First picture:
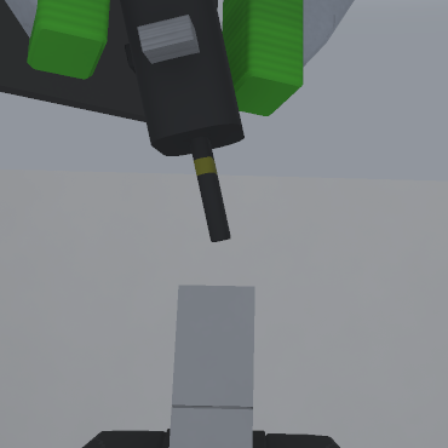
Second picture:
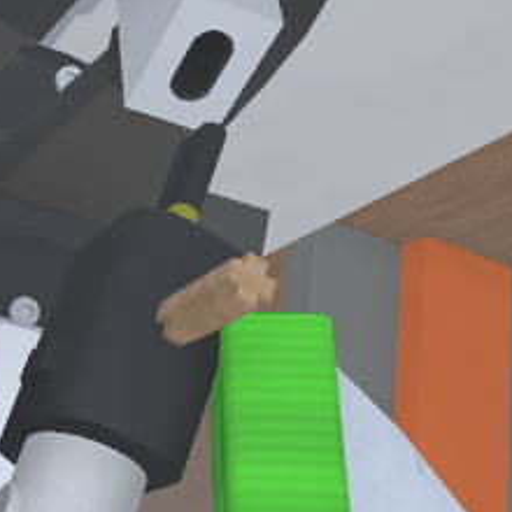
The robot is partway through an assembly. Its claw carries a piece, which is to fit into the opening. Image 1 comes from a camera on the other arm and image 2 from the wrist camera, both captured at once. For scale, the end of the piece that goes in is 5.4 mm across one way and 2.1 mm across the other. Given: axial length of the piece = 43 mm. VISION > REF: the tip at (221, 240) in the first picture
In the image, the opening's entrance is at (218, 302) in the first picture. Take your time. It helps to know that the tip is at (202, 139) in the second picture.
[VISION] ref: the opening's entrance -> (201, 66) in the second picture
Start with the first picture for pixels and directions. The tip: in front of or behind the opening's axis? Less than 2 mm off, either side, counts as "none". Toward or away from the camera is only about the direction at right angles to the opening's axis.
none
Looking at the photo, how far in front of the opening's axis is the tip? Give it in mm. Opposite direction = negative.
1
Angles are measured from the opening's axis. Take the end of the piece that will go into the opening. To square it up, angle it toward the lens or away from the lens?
Toward the lens
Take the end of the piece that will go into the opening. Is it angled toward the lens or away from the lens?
Away from the lens
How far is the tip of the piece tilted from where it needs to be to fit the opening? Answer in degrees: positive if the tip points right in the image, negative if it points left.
+14.2°
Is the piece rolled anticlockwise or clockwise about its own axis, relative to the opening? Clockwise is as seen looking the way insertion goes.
clockwise
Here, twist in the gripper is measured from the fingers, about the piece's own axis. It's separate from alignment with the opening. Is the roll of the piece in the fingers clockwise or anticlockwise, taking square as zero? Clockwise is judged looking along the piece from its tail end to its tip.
clockwise
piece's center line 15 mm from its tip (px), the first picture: (194, 113)
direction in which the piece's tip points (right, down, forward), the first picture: [0.21, 0.98, 0.01]
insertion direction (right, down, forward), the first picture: [-0.02, 0.93, -0.36]
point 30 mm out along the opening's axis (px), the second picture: (243, 358)
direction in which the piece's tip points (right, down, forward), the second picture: [0.32, -0.88, 0.34]
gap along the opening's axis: 7 mm
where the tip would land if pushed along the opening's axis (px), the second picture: (194, 81)
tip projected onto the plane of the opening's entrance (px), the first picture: (219, 298)
